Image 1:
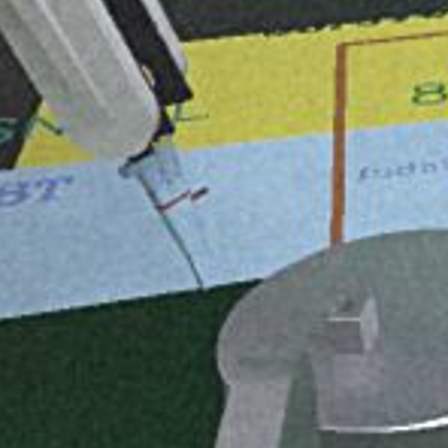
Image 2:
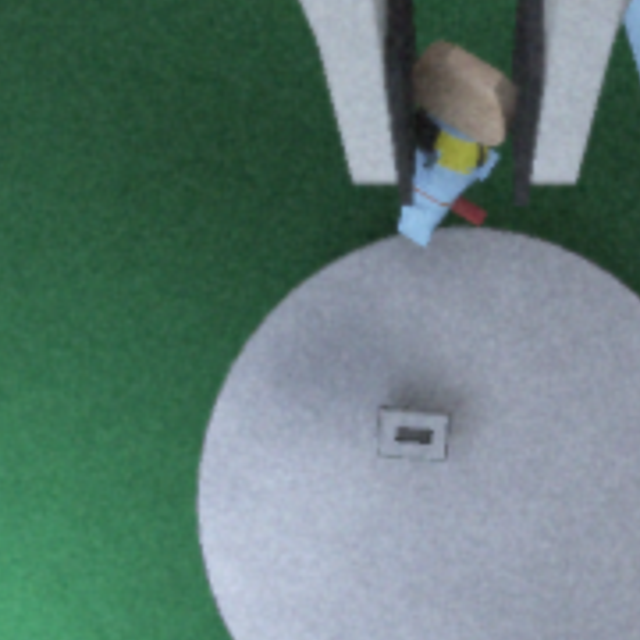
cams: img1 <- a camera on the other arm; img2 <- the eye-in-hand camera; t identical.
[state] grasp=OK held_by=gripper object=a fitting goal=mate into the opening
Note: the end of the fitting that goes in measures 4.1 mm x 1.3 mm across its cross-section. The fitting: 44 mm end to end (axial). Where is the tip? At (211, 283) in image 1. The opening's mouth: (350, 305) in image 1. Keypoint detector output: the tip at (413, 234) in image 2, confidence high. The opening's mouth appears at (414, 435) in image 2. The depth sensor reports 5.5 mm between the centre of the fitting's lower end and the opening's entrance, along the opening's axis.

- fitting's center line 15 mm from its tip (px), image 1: (178, 211)
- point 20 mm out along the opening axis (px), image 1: (334, 209)
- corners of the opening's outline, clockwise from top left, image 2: (396, 426), (433, 429), (431, 444), (395, 441)
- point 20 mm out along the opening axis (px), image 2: (426, 447)
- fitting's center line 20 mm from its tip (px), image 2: (436, 171)
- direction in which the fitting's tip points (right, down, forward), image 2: [-0.15, 0.39, 0.91]
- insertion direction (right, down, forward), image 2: [-0.09, 0.15, 0.98]
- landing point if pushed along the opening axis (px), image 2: (410, 239)
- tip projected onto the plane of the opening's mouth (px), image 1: (217, 309)
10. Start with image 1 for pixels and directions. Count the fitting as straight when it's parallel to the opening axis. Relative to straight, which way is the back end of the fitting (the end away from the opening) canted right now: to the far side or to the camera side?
Far side
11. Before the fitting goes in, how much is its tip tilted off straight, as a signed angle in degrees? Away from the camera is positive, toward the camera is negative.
-8°
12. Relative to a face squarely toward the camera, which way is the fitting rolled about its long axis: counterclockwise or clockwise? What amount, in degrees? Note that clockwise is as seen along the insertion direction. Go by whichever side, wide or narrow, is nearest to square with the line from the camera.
Can't tell exactly from this view: somewhere between 10° counterclockwise and 71° counterclockwise. I'd look again from closer, or from another side.
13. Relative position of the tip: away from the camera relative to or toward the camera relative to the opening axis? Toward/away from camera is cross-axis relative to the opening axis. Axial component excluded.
away
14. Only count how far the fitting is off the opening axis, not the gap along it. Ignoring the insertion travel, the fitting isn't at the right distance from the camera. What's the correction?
Bring it closer to the camera.
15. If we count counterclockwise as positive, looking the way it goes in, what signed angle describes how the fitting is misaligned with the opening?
-28°
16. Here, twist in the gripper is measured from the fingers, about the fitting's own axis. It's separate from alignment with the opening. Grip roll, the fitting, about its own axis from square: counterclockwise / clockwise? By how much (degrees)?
31° clockwise
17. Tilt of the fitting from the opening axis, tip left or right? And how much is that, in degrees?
12° right
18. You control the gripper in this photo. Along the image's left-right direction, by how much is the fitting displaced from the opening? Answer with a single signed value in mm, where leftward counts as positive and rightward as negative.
+23 mm
